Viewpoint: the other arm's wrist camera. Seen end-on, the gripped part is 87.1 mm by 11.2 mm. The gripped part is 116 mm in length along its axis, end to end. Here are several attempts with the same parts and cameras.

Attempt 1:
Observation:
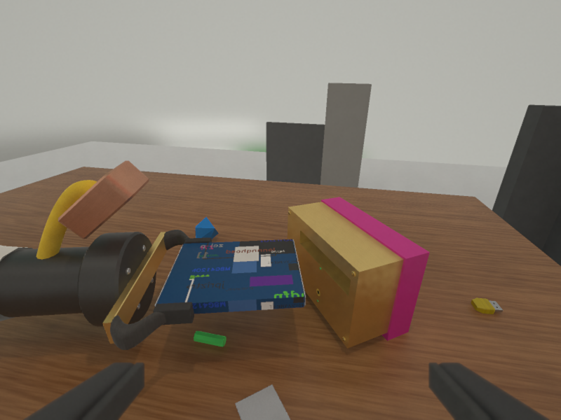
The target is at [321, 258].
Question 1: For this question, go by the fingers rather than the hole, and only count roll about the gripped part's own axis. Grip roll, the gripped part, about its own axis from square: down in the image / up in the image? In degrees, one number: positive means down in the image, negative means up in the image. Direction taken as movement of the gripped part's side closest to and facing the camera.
0
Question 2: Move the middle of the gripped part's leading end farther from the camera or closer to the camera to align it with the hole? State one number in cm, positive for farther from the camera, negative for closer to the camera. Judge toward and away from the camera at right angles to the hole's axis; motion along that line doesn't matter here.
-0.2
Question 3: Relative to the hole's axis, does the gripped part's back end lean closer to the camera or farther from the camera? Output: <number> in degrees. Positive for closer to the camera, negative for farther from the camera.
-16
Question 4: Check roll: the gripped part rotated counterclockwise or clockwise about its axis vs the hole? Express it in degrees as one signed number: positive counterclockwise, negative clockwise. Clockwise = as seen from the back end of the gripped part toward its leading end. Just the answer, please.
-1
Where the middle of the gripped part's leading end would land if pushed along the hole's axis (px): [321, 262]
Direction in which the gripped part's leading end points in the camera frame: [1.00, -0.03, 0.08]

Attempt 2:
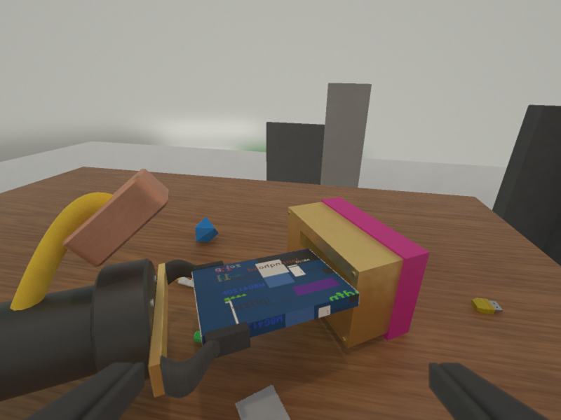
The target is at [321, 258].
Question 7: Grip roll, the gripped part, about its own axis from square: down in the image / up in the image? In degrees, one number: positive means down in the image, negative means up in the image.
+1
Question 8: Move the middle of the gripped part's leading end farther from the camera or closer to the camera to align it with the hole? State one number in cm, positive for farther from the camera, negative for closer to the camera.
+1.8
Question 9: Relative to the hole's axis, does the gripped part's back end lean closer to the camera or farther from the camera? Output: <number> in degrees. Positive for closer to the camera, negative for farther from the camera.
-2
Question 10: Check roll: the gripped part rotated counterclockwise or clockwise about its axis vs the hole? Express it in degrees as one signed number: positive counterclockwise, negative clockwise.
+8
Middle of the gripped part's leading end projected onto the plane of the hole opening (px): [334, 271]
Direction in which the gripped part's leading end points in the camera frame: [0.93, -0.12, 0.35]

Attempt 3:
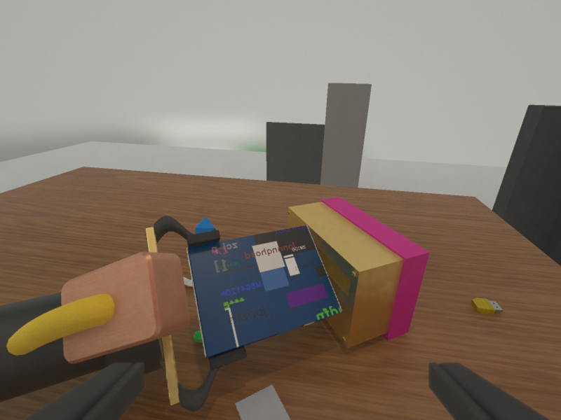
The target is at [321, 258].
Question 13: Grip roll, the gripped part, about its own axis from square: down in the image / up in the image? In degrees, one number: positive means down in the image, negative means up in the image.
-10
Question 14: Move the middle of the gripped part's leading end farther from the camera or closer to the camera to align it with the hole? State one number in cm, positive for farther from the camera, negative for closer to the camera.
+0.2
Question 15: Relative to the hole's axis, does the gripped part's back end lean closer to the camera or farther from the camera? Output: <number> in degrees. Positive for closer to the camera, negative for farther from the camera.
0
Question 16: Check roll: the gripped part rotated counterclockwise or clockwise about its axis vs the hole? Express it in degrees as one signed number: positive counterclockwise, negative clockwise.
-34
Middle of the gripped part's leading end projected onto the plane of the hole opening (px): [324, 266]
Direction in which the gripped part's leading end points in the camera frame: [0.91, -0.14, 0.38]

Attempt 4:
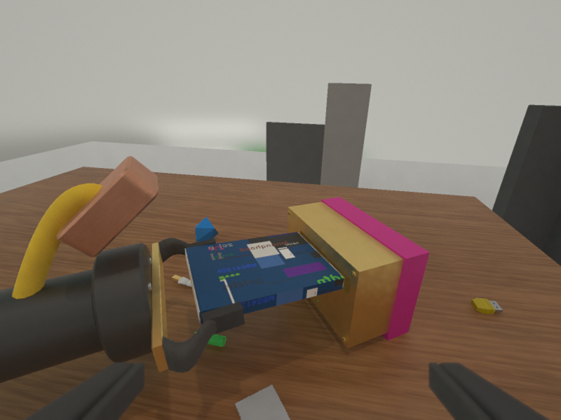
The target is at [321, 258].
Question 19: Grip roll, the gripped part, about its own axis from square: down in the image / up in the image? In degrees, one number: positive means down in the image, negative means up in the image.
0
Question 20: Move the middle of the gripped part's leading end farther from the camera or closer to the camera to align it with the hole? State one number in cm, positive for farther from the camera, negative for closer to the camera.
+0.2
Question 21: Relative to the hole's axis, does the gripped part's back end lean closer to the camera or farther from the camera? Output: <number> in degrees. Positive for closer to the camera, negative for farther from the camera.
+2
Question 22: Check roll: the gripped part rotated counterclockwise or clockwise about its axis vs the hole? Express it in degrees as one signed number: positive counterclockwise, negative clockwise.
+1
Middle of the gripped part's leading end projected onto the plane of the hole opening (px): [321, 255]
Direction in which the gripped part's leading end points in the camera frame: [0.91, -0.09, 0.40]
